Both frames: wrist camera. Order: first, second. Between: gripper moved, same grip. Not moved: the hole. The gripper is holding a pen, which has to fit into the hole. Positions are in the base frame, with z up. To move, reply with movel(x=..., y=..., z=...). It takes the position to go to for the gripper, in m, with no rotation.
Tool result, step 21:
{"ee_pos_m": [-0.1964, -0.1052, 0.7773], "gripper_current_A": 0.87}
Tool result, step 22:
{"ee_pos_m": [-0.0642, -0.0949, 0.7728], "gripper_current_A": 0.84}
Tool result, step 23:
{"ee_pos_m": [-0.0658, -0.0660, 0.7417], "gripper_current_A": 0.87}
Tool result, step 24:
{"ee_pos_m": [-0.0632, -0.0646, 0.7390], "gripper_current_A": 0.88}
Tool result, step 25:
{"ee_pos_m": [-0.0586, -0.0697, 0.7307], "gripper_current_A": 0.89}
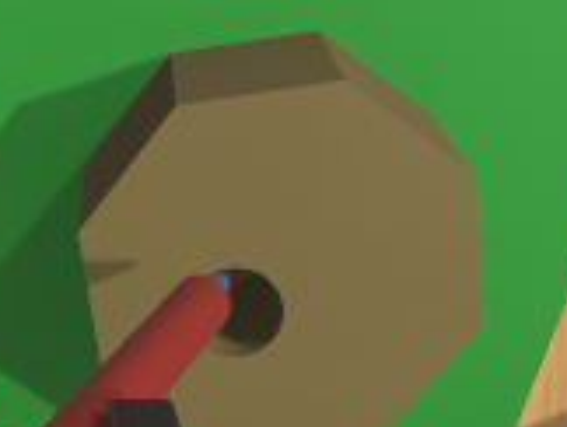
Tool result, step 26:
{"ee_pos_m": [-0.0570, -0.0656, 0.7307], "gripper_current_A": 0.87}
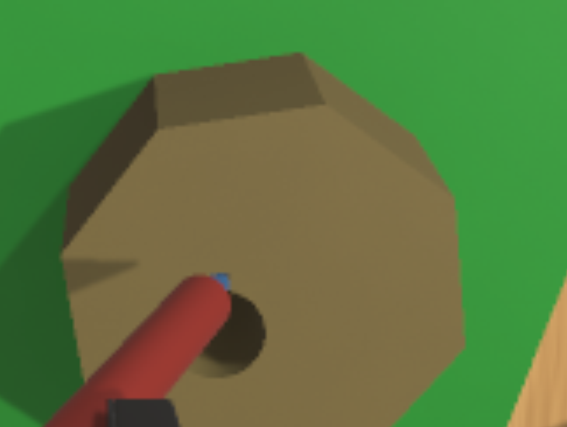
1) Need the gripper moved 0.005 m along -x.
movel(x=-0.0620, y=-0.0656, z=0.7307)
